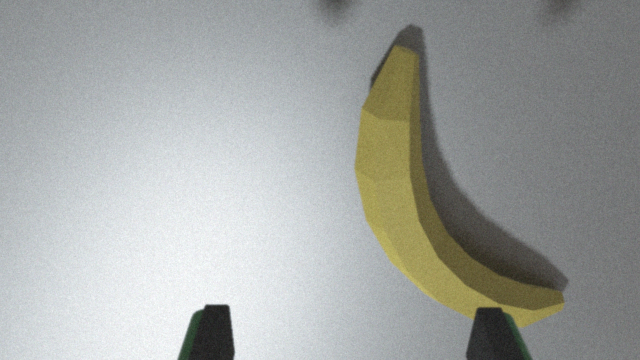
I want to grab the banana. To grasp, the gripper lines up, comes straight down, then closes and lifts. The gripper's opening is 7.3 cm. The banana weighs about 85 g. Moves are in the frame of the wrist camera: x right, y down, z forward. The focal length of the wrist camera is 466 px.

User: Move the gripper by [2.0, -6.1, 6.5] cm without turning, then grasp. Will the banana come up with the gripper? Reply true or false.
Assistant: true

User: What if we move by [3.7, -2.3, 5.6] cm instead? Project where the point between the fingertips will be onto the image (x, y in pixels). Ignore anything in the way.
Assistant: [428, 234]

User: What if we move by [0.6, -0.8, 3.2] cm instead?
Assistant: [361, 281]

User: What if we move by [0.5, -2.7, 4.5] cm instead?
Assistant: [357, 227]

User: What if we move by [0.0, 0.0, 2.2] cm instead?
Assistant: [347, 310]

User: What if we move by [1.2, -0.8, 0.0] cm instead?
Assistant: [392, 306]

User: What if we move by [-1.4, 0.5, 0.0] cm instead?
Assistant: [306, 346]
